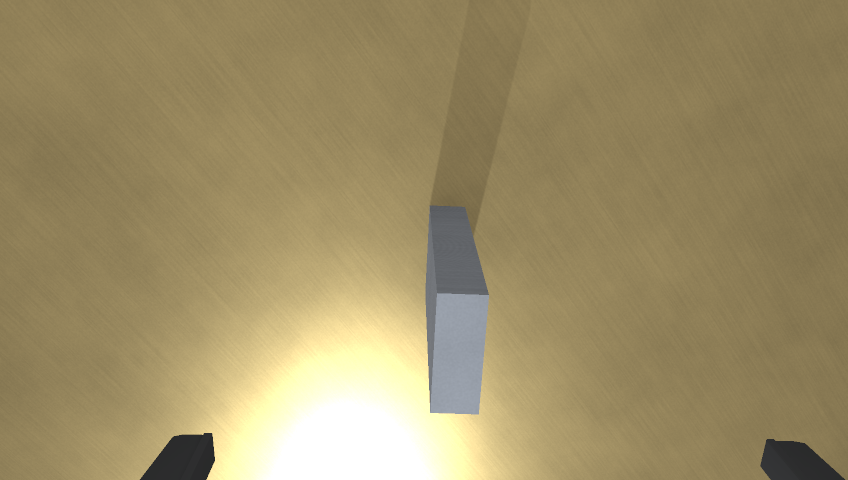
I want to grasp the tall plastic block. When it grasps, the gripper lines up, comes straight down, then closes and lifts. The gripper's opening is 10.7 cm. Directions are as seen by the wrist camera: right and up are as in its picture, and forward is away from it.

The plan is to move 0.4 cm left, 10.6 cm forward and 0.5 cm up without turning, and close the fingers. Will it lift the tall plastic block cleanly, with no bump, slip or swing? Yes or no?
Yes

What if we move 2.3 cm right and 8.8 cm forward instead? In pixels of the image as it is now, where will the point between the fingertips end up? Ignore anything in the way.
(530, 362)

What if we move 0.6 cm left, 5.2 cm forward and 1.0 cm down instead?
(448, 423)

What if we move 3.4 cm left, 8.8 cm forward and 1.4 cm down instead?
(362, 404)

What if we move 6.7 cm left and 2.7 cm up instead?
(148, 311)

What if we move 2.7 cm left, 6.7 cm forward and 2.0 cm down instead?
(376, 440)

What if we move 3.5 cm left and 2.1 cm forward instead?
(326, 419)

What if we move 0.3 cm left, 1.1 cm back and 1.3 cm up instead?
(478, 399)
